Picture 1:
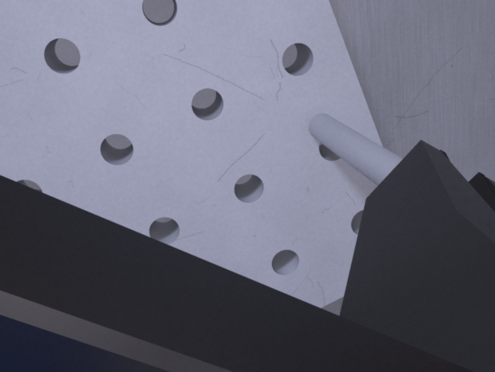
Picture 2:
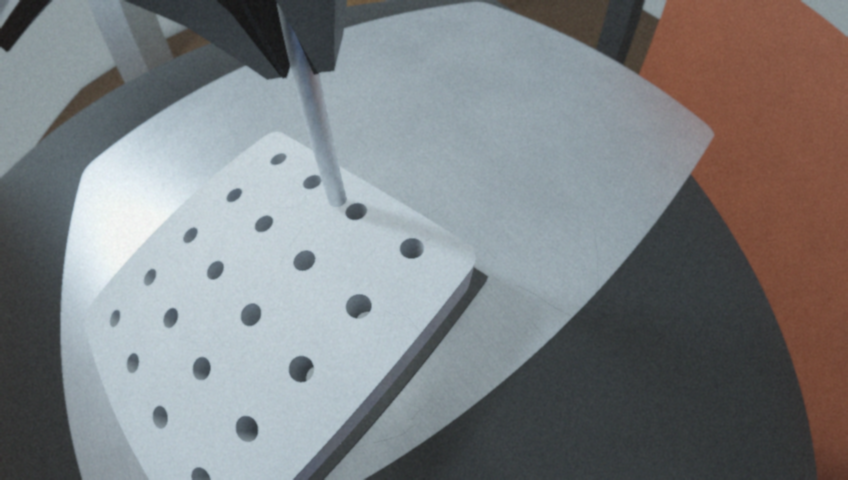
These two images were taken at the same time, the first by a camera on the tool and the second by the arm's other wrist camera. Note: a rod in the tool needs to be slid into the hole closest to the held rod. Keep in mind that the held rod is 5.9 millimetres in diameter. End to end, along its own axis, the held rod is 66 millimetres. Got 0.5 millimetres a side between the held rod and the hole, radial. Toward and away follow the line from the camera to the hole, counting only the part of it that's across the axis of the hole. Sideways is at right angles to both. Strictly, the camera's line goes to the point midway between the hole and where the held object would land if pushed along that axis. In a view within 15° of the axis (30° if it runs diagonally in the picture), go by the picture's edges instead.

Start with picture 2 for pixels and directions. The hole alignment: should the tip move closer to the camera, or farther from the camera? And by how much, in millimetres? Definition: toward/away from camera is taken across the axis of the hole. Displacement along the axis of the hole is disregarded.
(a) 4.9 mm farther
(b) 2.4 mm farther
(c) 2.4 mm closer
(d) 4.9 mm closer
d
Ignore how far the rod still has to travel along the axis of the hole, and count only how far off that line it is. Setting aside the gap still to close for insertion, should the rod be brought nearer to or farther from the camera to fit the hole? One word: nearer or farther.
nearer
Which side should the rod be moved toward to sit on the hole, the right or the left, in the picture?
right
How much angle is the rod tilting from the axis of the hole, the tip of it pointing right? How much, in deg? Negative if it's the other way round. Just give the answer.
-2
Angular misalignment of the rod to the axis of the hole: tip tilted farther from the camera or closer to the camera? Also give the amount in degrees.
0°
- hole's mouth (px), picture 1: [333, 146]
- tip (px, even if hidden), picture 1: [320, 125]
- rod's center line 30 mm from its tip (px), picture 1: [377, 163]
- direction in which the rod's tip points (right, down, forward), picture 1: [-0.20, -0.32, 0.92]
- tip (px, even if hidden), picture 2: [337, 200]
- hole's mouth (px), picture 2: [356, 211]
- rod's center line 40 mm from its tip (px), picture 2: [308, 86]
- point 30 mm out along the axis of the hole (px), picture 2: [335, 133]
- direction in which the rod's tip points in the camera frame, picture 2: [-0.02, 0.56, 0.83]
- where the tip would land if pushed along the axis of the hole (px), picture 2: [339, 204]
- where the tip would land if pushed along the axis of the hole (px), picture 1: [318, 124]
